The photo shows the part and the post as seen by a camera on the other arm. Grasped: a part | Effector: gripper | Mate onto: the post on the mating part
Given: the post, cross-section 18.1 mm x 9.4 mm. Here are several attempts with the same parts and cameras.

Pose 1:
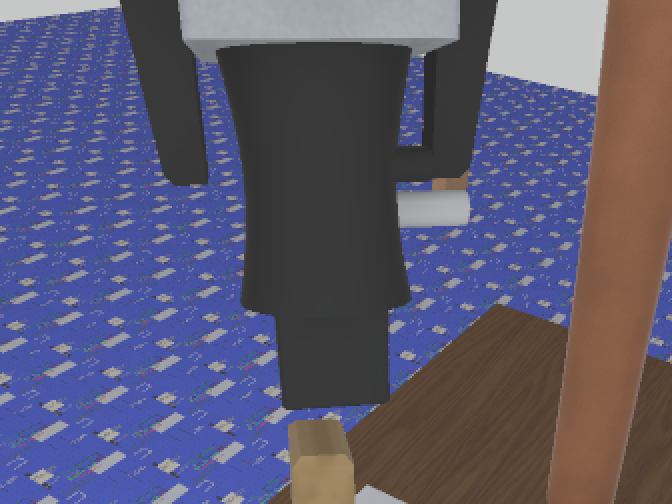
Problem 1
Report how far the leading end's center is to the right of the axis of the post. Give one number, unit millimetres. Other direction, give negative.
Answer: 2
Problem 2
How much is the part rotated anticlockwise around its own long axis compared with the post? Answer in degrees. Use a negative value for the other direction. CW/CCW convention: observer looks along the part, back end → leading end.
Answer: 0
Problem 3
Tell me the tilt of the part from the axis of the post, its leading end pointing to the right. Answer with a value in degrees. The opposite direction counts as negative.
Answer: 1
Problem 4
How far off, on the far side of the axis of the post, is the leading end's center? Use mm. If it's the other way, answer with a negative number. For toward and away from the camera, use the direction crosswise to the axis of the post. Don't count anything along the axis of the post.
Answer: 1
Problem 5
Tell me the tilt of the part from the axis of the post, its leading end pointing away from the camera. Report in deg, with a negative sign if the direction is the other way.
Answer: 0
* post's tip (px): (318, 436)
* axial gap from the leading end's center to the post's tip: 9 mm

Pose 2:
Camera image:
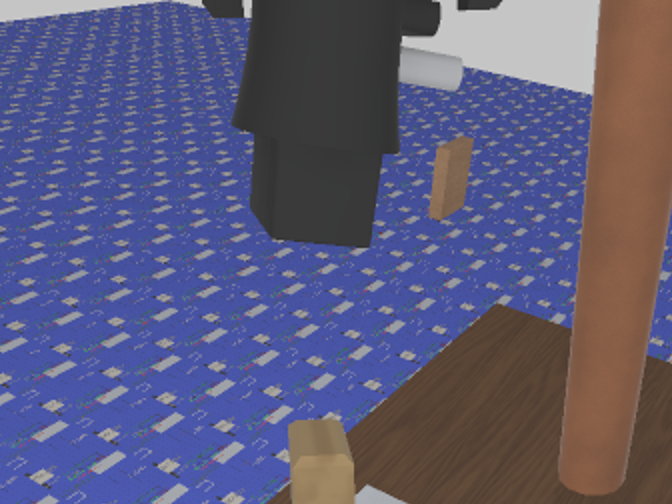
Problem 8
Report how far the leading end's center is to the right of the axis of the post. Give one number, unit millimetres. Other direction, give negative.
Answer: -1
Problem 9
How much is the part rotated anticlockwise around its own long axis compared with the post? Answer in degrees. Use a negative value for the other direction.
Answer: 8
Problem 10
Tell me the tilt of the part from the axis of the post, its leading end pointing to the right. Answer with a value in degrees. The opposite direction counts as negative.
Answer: -8
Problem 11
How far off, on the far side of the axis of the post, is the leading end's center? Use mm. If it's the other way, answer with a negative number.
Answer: 16
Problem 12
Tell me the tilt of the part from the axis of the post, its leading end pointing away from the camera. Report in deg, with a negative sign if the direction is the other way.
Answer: 3
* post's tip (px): (318, 436)
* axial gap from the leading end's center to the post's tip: 31 mm
